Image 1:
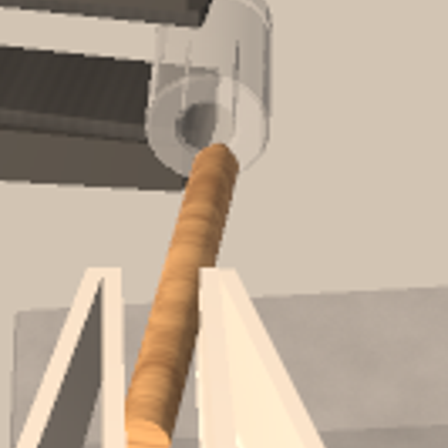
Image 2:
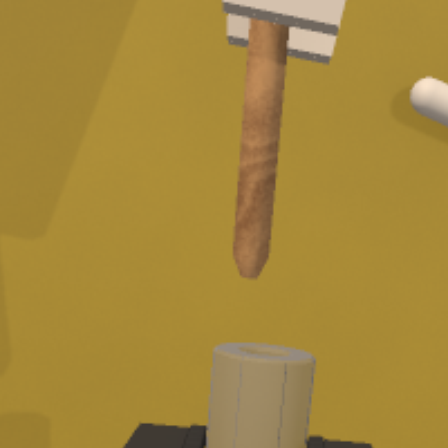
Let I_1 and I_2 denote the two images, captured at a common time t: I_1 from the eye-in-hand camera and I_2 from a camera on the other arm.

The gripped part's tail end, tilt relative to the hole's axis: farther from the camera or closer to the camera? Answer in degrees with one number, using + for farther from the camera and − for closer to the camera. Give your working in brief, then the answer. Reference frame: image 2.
If it were straight, the gripped part would be seen about 87° from end-on
It's seen about 81° from end-on
Its tail end leans 87 - 81 = 6° closer to the camera, so its leading end points farther from the camera
So: -6
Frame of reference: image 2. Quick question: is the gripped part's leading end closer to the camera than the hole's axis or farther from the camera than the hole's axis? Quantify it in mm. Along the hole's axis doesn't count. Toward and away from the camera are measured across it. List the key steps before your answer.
Image 2: leading end at (249, 277), hole at (265, 351)
Image 1: leading end at (220, 151), hole at (207, 129)
Let g be the gap along the axis, d the offset away from image 2's camera, and s the offset to the right in image 2
s ≈ -2.8 mm
In image 2 it looks 8.8 mm out along the axis: 0.99 g + 0.15 d = 8.8
In image 1 it looks 1.4 mm across the axis (right is positive): 1.0 d + 0.04 s = 1.4
Solving: g = 8.7 mm, d = 1.5 mm
So: 1.5 mm farther
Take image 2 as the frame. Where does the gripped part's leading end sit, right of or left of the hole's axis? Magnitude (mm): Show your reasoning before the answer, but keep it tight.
Leading end at (249, 277), hole at (265, 351)
Gap along the axis ≈ 8.7 mm
Pushed straight in, it lands at (242, 347)
Its miss has a component of 22.8 px left
Scale that way ≈ 8.12 px/mm
Offset = 22.8 / 8.12 = 2.8 mm
So: 2.8 mm left
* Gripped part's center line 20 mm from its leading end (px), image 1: (189, 267)
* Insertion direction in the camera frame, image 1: [0.10, -0.50, 0.86]
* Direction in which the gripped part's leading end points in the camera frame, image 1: [0.20, -0.49, 0.85]
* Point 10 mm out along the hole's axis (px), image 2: (273, 269)
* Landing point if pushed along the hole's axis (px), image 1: (222, 106)
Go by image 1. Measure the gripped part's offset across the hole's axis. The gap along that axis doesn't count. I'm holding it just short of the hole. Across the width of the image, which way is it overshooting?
To the right.
